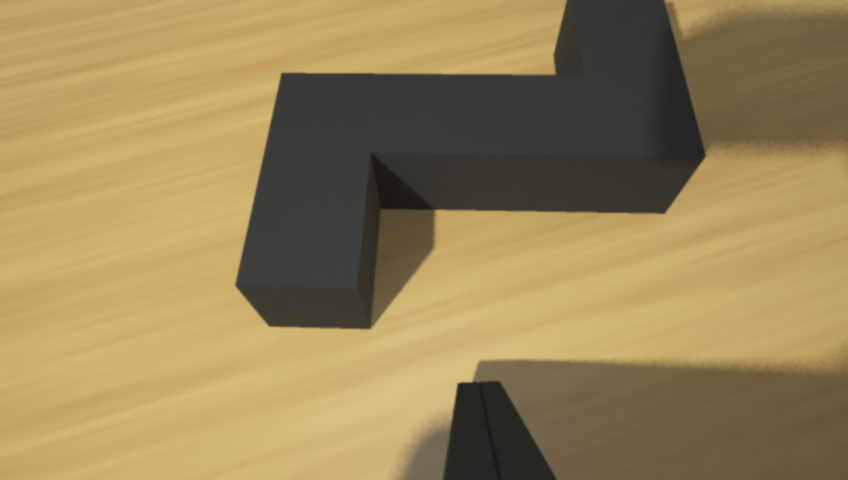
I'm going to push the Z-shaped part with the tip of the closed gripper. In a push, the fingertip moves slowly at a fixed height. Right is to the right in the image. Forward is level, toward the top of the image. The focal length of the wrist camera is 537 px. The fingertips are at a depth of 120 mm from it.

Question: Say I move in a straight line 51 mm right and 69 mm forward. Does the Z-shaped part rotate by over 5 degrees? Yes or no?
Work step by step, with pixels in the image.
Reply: The push goes from (478, 395) to (646, 144).
In the image, it goes mostly up.
The center of mass is at (477, 144). Projected to the push's height, it's at (475, 164).
The push's line passes right of the center of mass.
Pushing up, right of the center of mass, turns it counterclockwise.
Answer: Yes

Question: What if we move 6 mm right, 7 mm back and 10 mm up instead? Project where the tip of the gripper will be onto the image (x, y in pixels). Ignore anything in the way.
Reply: (515, 419)

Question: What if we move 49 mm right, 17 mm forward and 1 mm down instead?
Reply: (679, 321)
